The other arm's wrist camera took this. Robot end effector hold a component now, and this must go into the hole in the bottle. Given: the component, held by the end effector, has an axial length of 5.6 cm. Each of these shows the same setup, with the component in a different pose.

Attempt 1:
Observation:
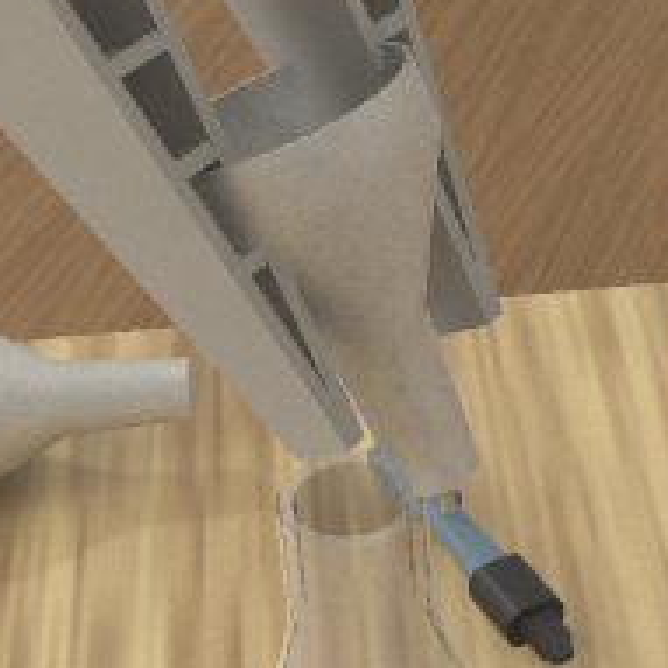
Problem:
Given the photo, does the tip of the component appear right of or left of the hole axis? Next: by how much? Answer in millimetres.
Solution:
right, 12.4 mm

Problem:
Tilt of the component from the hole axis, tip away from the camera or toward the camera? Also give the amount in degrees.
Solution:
toward, 12°

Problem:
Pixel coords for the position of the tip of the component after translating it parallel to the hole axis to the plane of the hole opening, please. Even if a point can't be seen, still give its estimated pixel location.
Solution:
[441, 493]

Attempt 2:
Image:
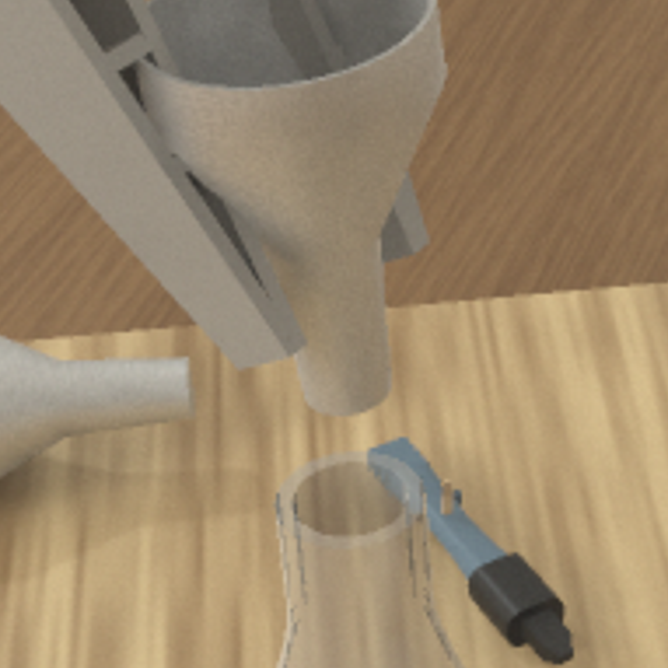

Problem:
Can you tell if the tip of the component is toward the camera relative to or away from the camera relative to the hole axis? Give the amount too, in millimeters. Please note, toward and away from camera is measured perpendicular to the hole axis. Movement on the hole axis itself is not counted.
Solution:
away, 1.4 mm

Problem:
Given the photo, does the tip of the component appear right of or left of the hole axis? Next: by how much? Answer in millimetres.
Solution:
right, 1.1 mm

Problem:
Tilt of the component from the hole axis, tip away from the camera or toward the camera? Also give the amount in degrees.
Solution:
0°

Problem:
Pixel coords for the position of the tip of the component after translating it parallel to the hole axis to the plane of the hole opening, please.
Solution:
[357, 491]

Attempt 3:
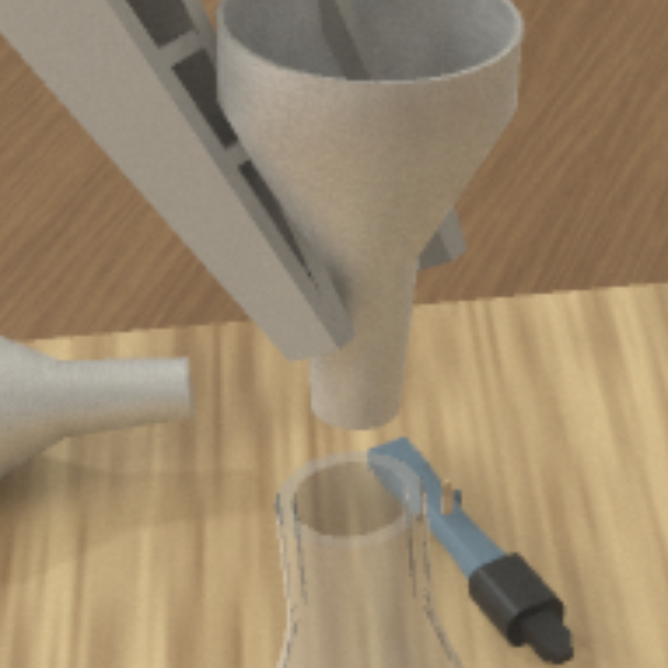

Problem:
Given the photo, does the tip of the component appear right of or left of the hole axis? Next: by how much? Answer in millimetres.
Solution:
right, 1.9 mm

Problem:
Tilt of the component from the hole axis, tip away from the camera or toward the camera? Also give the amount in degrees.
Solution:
toward, 2°

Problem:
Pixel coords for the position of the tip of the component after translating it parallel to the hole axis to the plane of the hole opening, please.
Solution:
[364, 497]
